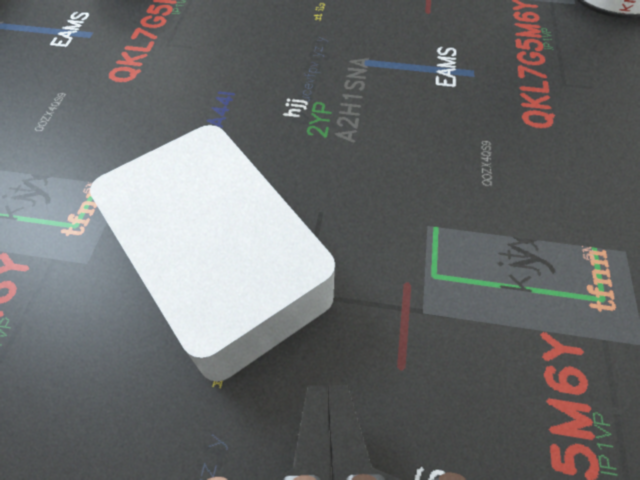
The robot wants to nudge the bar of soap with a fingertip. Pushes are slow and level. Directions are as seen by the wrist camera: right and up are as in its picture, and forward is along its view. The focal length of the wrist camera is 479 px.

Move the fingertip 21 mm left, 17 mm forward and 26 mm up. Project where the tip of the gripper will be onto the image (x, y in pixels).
[262, 319]

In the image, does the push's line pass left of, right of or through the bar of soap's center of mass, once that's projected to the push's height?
Through it

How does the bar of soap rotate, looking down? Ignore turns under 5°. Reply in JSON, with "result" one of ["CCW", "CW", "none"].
{"result": "none"}
